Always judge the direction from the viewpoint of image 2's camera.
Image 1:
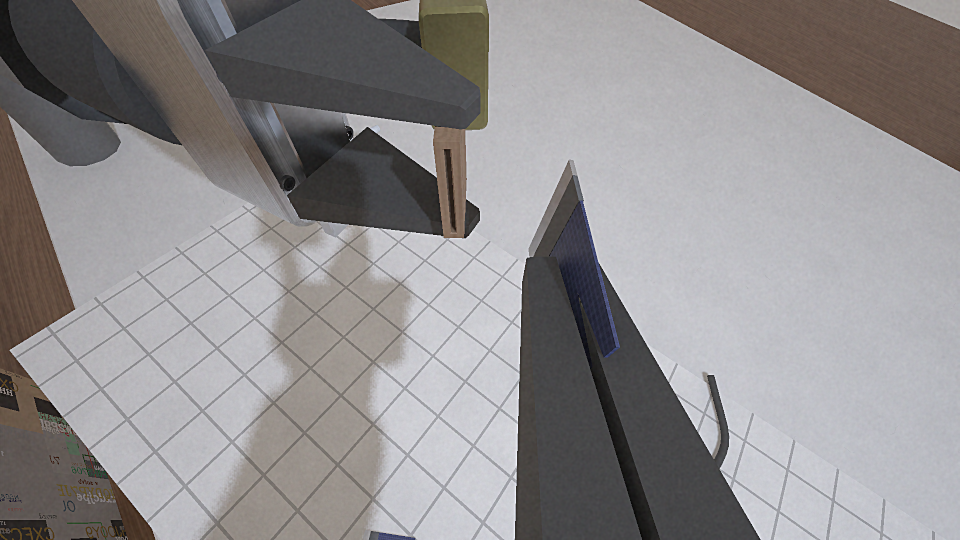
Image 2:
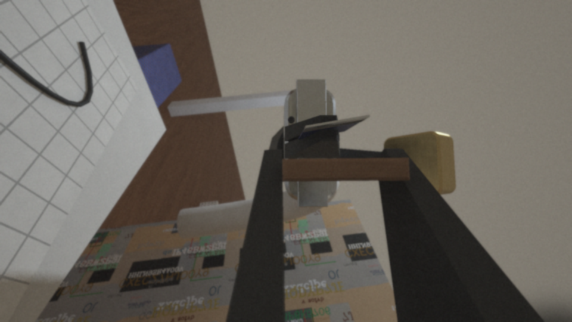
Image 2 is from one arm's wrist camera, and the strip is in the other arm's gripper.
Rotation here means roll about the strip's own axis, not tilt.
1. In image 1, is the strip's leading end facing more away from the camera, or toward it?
Away
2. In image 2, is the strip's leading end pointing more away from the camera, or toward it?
Toward
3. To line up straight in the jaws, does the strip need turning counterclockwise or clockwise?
Clockwise
